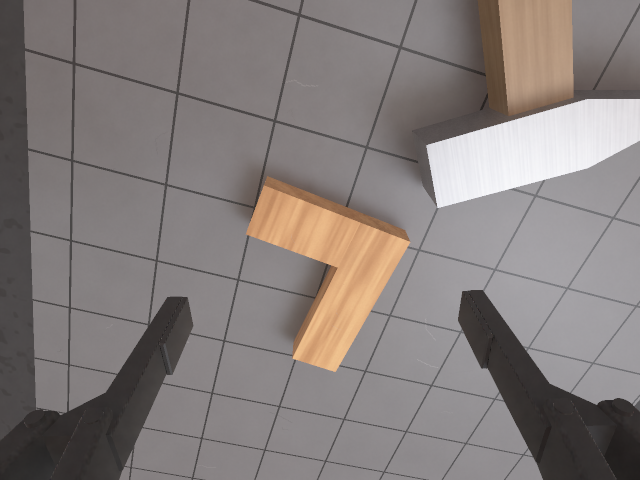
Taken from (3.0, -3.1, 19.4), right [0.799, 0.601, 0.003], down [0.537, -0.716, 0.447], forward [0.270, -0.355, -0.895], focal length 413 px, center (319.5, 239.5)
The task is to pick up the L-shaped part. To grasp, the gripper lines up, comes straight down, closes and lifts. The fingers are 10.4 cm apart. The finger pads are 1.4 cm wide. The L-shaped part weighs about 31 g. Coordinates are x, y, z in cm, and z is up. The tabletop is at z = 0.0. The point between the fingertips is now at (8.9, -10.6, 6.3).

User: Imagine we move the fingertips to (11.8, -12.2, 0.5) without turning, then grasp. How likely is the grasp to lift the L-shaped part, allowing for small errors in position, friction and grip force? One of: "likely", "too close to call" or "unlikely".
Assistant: likely

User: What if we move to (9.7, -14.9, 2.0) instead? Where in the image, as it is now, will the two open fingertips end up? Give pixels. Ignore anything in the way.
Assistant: (185, 322) and (385, 318)

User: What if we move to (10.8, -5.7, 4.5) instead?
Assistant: (305, 225) and (569, 219)
